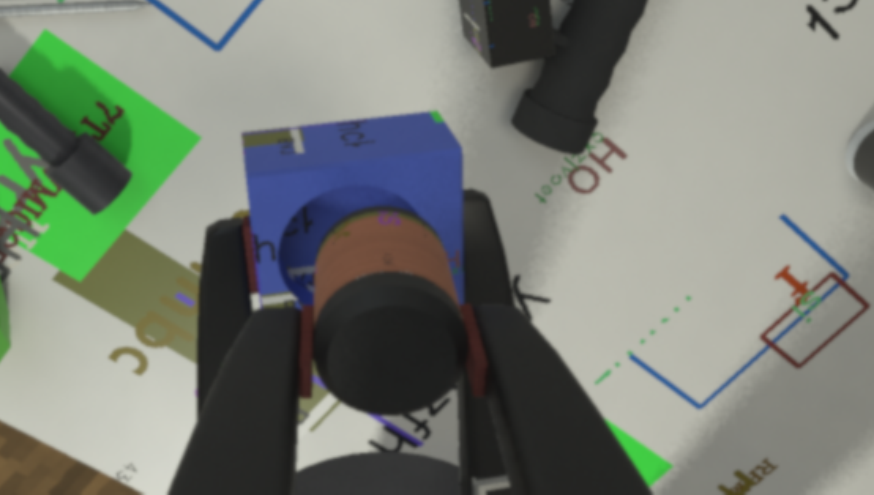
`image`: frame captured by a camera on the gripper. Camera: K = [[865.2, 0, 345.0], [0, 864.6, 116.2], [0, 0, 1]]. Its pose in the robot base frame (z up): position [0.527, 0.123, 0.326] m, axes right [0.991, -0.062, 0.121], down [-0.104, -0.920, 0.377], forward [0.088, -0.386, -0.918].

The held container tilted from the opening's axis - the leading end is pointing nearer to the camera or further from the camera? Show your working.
Leading end at (380, 258)
20 mm back along its center line: (387, 325)
If it were straight, that would be at (404, 328)
The difference has a component of 7.4 px nearer to the camera
At about 5.43 px/mm, that's 7.4 / 5.43 = 1.4 mm
Its tail end leans asin(1.4 / 20) = 4° that way, so its leading end points further from the camera
Final answer: further
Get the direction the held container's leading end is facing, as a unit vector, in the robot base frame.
[0.10, -0.04, -0.99]
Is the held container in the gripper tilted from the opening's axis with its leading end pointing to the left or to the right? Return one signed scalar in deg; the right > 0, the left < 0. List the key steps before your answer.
Leading end at (380, 258)
20 mm back along its center line: (387, 325)
If it were straight, that would be at (404, 328)
The difference has a component of 15.1 px to the left
At about 6.65 px/mm, that's 15.1 / 6.65 = 2.3 mm
Its tail end leans asin(2.3 / 20) = 7° that way, so its leading end points to the right
Final answer: 7
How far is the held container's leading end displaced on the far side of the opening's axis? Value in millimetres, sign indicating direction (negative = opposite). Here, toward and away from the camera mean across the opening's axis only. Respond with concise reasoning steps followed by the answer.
Leading end at (380, 258), opening at (353, 252)
Gap along the axis ≈ 14.9 mm
Pushed straight in, it lands at (365, 217)
Its miss has a component of 30.4 px nearer to the camera
Scale that way ≈ 4.56 px/mm
Offset = 30.4 / 4.56 = 6.7 mm
Final answer: -6.7
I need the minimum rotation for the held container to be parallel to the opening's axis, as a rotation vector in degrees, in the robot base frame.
[2, 7, 0]
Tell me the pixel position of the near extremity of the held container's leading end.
(366, 213)
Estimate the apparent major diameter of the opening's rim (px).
151
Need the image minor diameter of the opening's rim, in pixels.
129
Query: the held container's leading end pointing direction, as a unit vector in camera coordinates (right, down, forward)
[-0.02, -0.34, 0.94]
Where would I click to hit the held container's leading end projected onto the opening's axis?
(366, 297)
